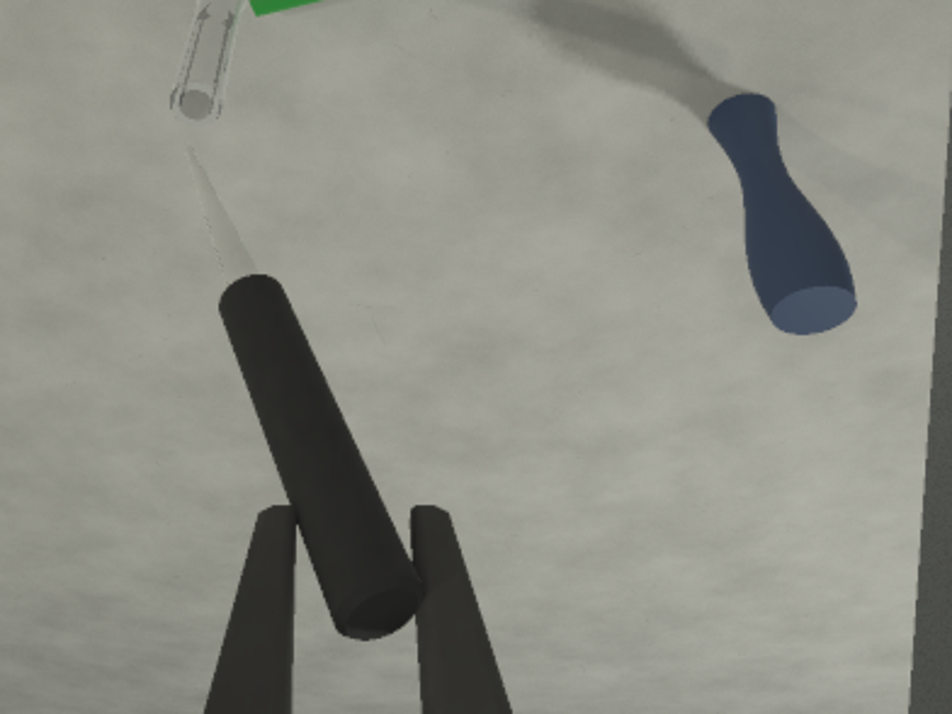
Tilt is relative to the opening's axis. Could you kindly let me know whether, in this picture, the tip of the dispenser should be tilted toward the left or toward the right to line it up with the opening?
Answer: The tip should be tilted toward the right.

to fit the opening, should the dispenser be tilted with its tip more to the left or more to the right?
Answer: right
